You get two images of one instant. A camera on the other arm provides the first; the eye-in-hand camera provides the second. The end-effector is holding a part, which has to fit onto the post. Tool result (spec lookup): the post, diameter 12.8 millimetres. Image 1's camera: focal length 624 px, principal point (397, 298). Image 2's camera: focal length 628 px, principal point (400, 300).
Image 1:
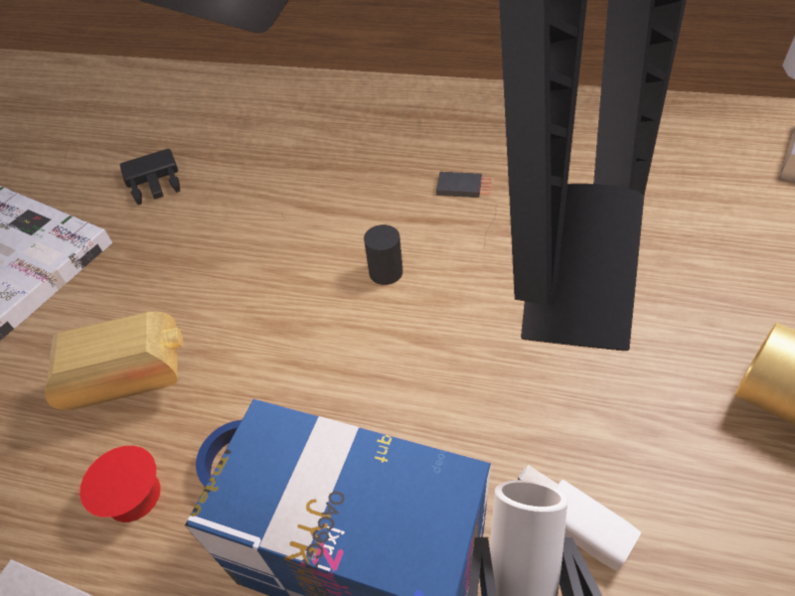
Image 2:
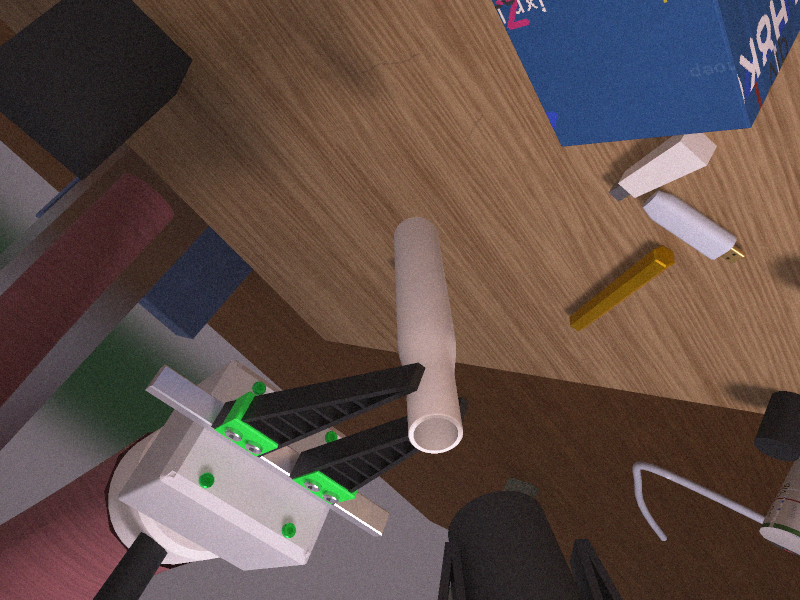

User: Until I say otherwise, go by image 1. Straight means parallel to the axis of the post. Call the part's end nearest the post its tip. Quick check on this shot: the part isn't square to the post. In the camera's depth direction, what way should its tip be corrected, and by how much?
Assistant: Away from the camera, 8°
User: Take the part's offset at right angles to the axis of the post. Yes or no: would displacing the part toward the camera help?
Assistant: Yes
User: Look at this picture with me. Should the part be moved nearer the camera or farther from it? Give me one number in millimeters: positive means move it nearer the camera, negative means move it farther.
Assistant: +8.9 mm
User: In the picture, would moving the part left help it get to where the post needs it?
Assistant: Yes
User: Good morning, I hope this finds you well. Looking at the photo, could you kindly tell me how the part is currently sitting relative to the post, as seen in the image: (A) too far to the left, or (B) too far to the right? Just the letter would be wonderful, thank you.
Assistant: B
